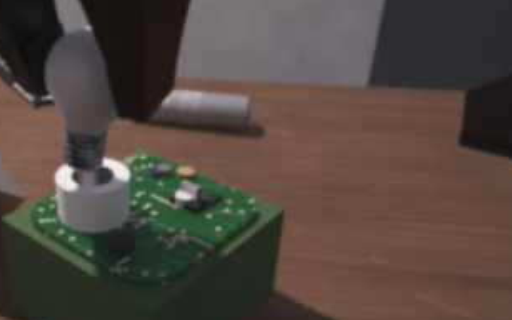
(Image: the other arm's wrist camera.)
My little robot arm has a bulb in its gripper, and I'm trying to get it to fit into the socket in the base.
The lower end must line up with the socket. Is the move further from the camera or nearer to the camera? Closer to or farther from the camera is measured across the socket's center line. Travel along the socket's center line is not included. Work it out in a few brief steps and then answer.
Lower end at (83, 161), socket at (92, 175)
Gap along the axis ≈ 6.5 mm
Pushed straight in, it lands at (84, 181)
Its miss has a component of 5.4 px nearer to the camera
Scale that way ≈ 1.69 px/mm
Offset = 5.4 / 1.69 = 3.2 mm
Final answer: further

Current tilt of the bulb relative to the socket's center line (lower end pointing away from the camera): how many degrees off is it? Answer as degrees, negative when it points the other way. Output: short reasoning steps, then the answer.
Lower end at (83, 161)
30 mm back along its center line: (93, 62)
If it were straight, that would be at (77, 59)
The difference has a component of 2.2 px nearer to the camera
At about 1.24 px/mm, that's 2.2 / 1.24 = 1.8 mm
Its top leans asin(1.8 / 30) = 3° that way, so its lower end points further from the camera
Final answer: 3

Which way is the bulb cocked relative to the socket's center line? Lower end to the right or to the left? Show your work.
Lower end at (83, 161)
30 mm back along its center line: (93, 62)
If it were straight, that would be at (77, 59)
The difference has a component of 16.1 px to the right
At about 3.87 px/mm, that's 16.1 / 3.87 = 4.2 mm
Its top leans asin(4.2 / 30) = 8° that way, so its lower end points to the left
Final answer: left
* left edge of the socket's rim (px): (70, 176)
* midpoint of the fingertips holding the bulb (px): (95, 92)
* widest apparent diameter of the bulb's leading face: 40 px
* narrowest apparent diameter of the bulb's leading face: 21 px
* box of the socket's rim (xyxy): [70, 164, 114, 186]
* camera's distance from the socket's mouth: 17.4 cm
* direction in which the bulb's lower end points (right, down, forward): [-0.15, 0.84, 0.52]
